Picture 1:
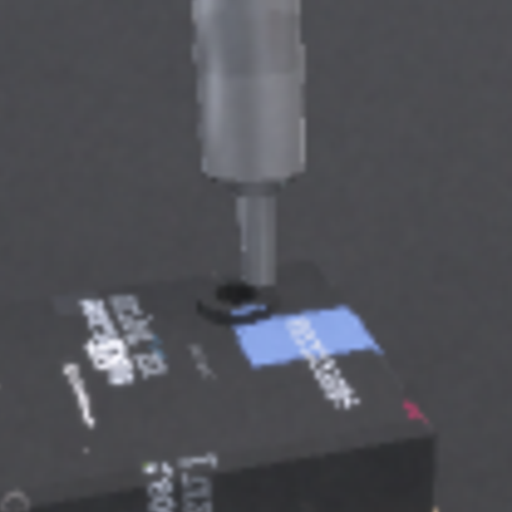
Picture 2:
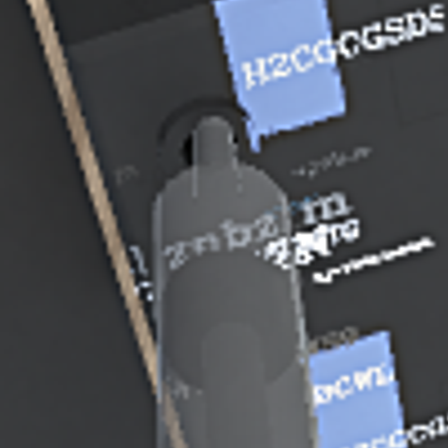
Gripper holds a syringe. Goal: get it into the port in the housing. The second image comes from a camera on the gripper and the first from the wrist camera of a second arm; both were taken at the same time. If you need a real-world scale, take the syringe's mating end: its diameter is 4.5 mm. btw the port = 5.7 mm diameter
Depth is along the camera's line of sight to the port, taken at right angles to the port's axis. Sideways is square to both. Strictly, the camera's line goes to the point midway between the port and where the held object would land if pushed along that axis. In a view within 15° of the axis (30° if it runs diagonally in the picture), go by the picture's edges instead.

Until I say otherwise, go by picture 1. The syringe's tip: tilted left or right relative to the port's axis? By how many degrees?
right, 0.4°
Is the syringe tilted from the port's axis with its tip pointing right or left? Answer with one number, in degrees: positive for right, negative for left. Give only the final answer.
0.4
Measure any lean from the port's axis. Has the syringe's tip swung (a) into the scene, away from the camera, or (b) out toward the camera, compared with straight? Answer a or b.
b
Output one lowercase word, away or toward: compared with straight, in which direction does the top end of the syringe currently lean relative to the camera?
away
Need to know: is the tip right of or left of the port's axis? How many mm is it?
right, 2.9 mm
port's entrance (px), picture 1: [237, 293]
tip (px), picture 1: [259, 282]
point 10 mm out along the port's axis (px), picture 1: [233, 220]
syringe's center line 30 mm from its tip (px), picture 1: [247, 35]
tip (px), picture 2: [213, 132]
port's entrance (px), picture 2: [209, 149]
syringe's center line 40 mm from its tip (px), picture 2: [236, 408]
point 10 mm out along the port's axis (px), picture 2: [233, 205]
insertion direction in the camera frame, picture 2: [-0.20, -0.63, 0.75]
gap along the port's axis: 1.4 mm
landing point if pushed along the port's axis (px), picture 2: [210, 124]
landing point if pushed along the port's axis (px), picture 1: [260, 292]
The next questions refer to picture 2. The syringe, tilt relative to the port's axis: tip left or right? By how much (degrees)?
right, 10.2°
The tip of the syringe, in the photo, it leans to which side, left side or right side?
right
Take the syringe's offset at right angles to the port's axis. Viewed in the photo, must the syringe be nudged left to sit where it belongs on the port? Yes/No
Yes
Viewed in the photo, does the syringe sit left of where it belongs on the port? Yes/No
No
